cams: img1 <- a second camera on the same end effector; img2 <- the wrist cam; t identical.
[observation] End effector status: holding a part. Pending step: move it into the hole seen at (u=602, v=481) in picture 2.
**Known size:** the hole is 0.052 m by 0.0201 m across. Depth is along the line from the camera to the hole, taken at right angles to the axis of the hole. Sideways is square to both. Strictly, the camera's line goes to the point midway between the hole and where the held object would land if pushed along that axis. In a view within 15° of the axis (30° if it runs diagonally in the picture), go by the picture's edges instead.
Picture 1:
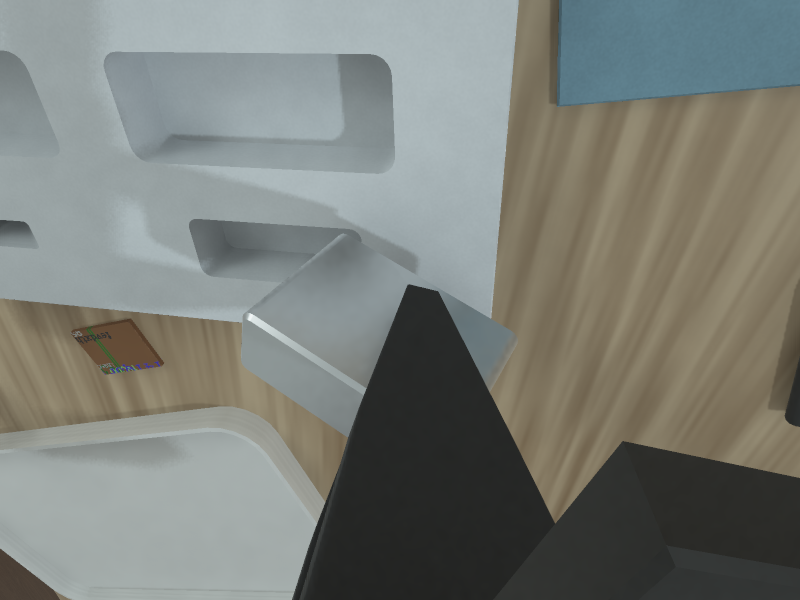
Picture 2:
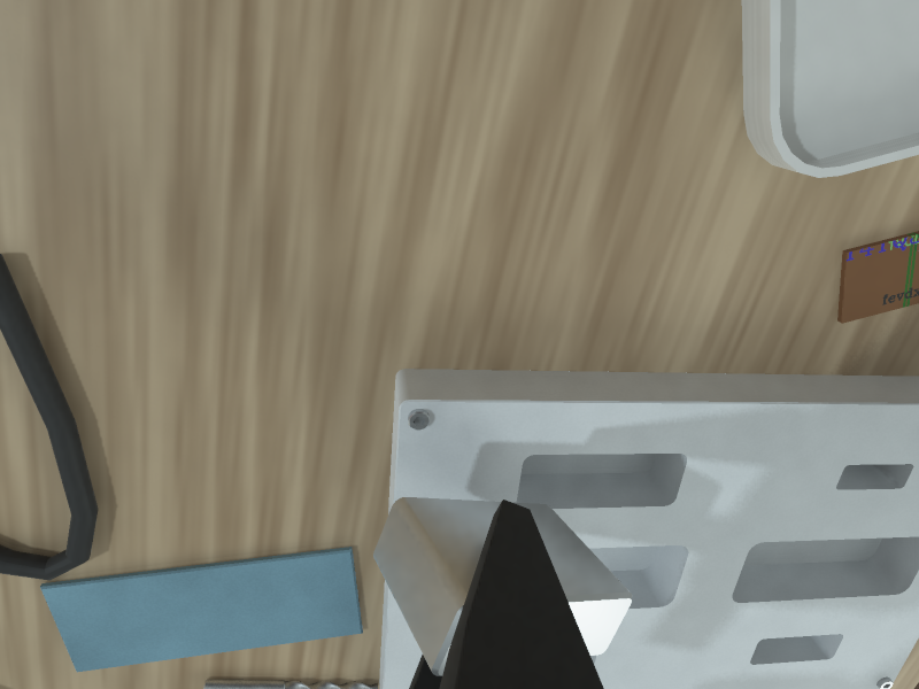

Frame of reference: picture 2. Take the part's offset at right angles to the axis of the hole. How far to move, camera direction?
19 mm away from the camera.

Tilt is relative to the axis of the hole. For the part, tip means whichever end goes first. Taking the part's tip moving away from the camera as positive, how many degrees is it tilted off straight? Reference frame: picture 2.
-7.0°

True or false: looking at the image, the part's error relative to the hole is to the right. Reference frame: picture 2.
False

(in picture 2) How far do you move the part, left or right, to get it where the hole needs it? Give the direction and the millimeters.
41 mm right

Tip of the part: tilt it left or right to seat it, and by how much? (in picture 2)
Right by 17.2°

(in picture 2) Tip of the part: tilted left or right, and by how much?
Left by 17.2°

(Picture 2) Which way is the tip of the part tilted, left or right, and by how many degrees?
Left, 17.2 degrees

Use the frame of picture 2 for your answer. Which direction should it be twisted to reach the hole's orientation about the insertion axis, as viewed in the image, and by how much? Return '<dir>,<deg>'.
counterclockwise,18.2

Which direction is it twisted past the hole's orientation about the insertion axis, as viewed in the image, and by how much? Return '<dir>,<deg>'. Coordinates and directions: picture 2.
clockwise,18.2

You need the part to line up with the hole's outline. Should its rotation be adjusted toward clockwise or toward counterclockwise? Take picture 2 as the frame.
It should be adjusted toward counterclockwise.
